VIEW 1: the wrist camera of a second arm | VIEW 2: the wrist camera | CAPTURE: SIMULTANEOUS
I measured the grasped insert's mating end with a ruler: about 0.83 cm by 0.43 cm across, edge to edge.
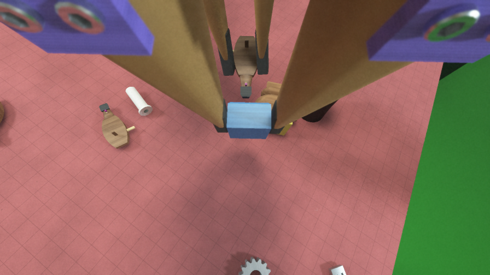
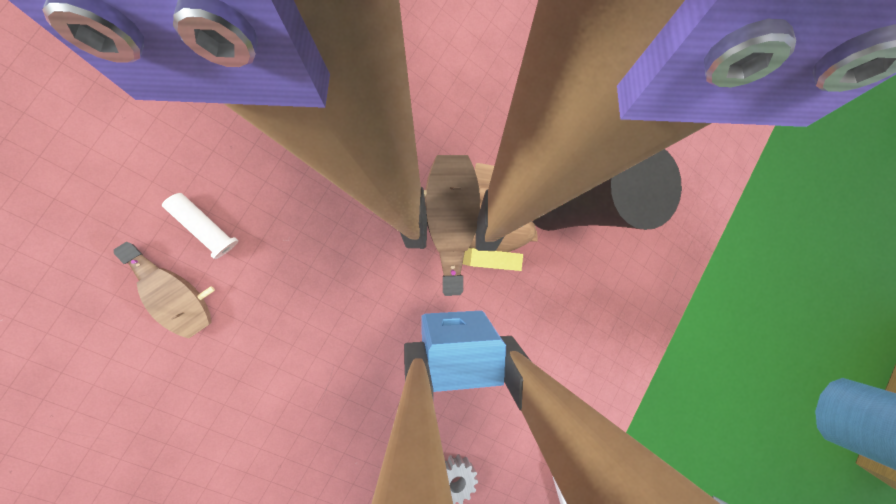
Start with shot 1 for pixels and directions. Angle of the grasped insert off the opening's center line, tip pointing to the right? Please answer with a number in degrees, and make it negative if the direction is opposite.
0

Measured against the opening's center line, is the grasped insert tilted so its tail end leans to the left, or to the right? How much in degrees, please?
0°

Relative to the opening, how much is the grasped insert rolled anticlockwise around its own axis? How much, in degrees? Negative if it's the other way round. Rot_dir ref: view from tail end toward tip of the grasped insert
0

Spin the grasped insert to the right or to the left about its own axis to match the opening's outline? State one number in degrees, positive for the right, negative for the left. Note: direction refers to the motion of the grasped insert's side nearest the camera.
0

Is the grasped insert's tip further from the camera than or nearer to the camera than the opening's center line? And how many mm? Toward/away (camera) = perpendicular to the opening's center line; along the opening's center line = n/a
0.4 mm further
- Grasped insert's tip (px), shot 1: [245, 97]
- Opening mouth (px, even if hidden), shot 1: [245, 111]
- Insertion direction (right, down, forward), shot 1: [-0.02, 0.98, -0.22]
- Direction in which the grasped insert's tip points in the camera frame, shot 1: [-0.02, 0.98, -0.22]
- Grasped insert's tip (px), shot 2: [452, 294]
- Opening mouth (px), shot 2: [452, 321]
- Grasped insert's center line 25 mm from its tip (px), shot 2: [452, 231]
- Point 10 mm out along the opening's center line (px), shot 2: [452, 298]
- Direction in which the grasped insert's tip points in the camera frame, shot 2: [0.00, 0.97, 0.23]
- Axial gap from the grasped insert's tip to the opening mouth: 11.6 mm
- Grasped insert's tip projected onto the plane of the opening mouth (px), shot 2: [451, 321]
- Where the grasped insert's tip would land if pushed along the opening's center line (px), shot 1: [245, 112]
